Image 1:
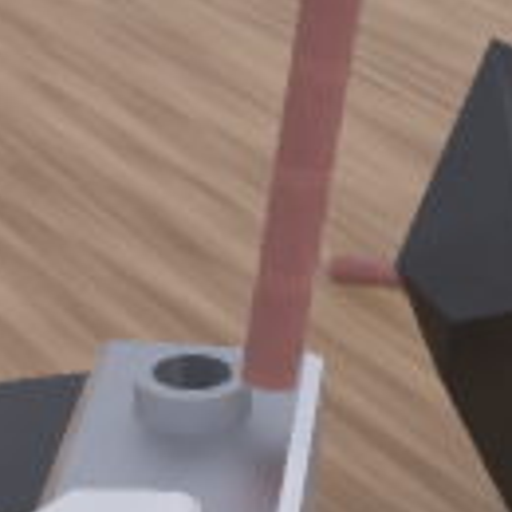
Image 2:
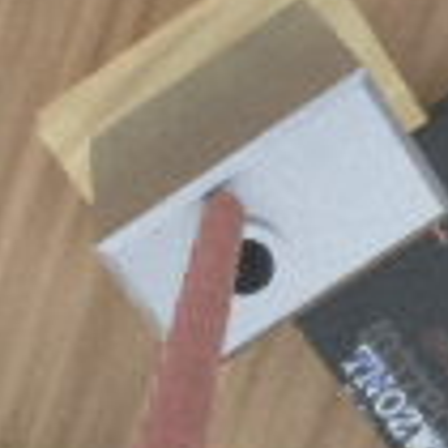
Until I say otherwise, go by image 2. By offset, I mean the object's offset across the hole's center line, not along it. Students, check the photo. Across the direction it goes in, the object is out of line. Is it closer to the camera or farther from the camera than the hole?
Closer
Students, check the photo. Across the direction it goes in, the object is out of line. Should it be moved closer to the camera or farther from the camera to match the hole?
Farther
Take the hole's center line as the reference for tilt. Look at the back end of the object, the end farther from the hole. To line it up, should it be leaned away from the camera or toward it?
Away
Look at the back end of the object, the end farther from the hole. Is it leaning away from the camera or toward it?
Toward it
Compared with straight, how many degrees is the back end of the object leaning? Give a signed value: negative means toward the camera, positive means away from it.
-5.1°
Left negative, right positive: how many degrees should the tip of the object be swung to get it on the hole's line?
-7.0°
